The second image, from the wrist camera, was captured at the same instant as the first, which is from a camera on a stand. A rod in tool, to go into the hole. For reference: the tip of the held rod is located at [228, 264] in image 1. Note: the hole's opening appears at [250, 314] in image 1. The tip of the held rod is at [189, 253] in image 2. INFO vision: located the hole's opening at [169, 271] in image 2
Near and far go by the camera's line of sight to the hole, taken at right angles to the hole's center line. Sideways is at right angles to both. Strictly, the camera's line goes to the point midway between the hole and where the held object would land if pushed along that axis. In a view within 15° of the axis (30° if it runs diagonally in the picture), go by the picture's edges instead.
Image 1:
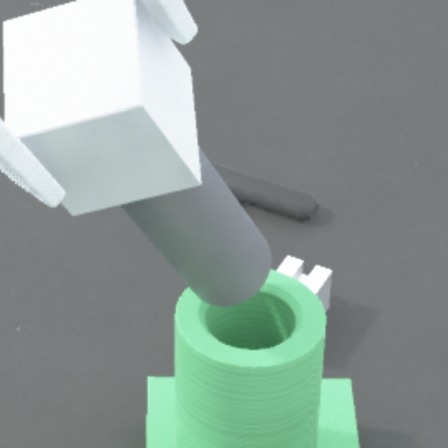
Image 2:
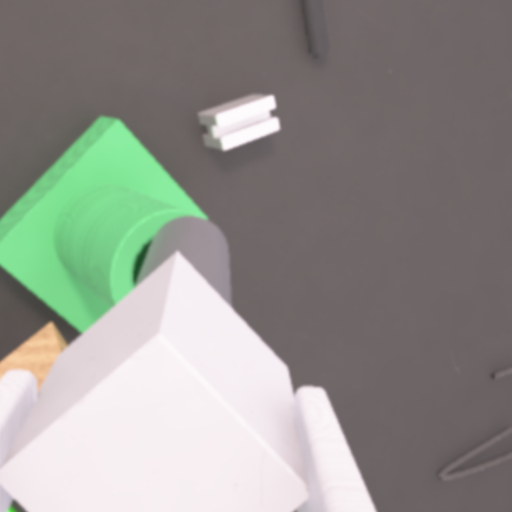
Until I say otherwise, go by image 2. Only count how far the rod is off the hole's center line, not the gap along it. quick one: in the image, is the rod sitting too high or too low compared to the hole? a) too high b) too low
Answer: a

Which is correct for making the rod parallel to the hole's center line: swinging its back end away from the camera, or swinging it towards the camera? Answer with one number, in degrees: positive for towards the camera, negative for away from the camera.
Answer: -27

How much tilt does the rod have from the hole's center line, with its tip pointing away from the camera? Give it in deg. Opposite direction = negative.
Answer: 27

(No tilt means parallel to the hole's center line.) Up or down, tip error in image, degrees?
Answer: Up 17°

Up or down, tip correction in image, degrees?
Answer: Down 17°
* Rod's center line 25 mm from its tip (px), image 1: [201, 230]
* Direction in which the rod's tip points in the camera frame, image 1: [0.38, 0.50, 0.78]
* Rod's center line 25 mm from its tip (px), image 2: [185, 277]
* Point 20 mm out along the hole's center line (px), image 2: [196, 287]
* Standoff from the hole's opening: 13.2 mm
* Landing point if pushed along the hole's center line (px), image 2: [171, 244]
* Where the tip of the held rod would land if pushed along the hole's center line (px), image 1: [227, 298]
